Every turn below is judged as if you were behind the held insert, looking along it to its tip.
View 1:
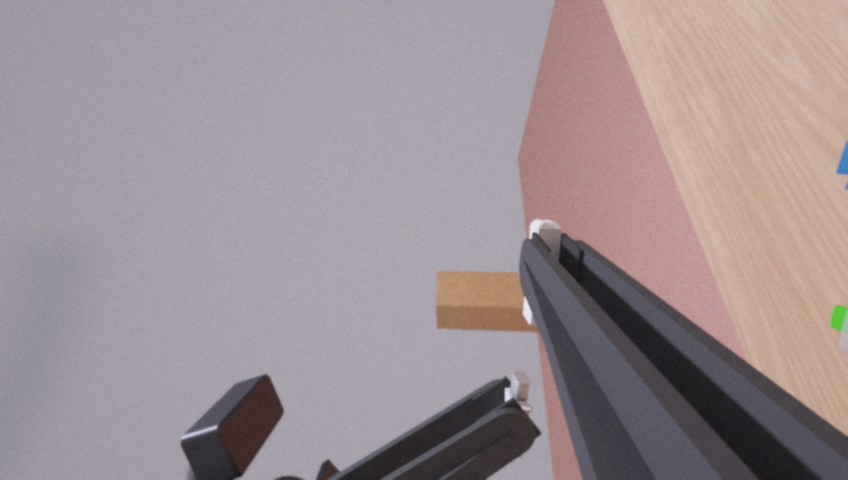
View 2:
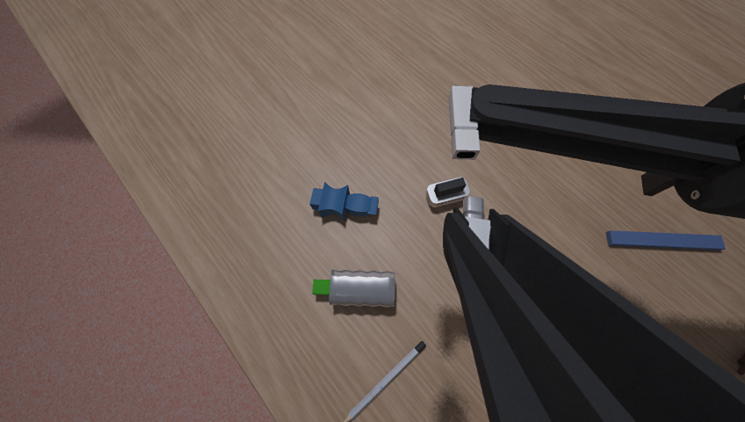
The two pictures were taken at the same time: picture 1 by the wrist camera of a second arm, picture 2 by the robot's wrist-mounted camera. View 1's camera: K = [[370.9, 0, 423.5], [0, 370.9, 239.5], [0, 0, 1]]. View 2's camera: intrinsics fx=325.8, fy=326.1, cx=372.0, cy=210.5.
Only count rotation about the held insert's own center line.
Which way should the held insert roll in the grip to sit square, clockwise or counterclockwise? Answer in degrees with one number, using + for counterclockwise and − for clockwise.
6

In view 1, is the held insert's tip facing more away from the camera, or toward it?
Toward

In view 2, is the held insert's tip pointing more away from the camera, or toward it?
Away
